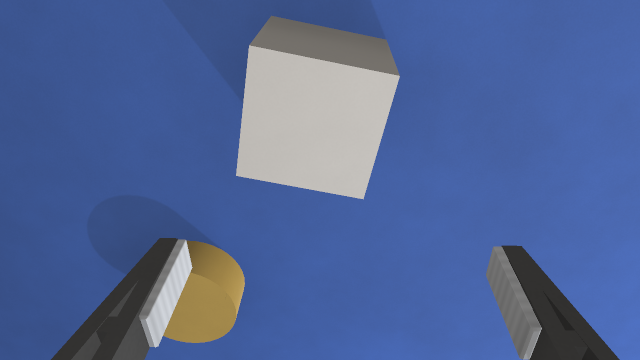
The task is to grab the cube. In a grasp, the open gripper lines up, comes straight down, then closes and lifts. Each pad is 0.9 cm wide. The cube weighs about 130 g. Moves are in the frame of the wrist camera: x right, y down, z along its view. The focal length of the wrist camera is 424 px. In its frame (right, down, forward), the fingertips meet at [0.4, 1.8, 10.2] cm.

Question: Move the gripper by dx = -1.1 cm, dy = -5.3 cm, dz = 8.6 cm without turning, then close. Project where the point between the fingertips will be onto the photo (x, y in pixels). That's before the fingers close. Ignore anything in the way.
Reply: [304, 102]

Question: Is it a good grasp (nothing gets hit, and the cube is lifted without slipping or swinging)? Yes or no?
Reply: Yes

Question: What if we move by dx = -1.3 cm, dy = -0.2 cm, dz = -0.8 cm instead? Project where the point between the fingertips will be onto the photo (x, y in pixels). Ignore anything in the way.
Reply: [280, 252]

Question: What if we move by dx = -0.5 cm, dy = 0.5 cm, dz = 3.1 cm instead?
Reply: [317, 256]

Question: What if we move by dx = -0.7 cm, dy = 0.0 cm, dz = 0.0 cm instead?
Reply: [308, 256]

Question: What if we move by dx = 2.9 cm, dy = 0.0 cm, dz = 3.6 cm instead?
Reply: [422, 236]

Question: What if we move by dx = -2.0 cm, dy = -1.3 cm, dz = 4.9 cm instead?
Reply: [275, 196]

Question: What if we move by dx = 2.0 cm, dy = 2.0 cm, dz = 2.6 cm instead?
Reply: [400, 308]

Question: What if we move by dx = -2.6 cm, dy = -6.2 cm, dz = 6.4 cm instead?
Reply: [264, 69]
